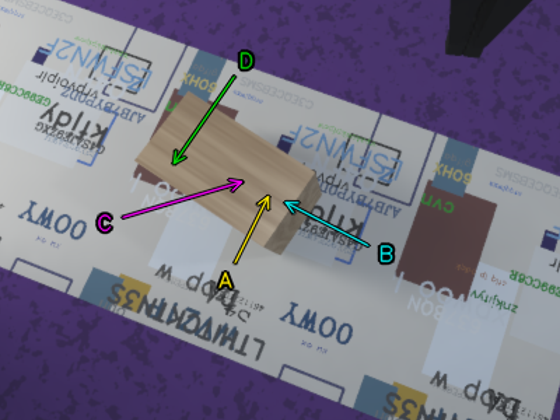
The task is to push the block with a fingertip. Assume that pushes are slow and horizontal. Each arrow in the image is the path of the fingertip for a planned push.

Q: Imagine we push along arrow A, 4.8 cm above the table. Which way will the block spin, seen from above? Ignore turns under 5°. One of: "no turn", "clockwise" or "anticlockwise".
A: anticlockwise
